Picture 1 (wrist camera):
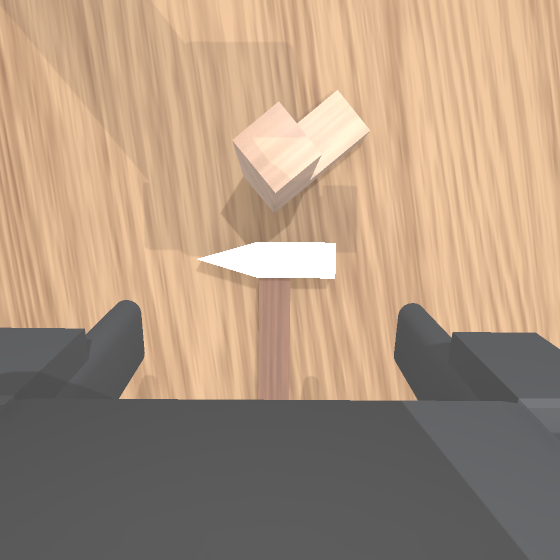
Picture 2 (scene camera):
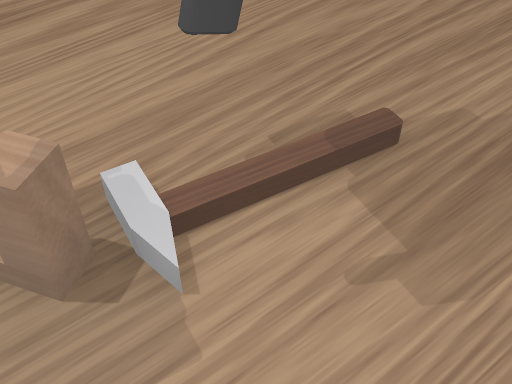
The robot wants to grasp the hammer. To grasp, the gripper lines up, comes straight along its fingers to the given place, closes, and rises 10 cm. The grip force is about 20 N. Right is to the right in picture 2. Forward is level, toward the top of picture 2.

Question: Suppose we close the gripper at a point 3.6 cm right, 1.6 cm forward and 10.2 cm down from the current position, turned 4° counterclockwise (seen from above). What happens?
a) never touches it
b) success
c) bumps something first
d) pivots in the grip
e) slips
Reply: a
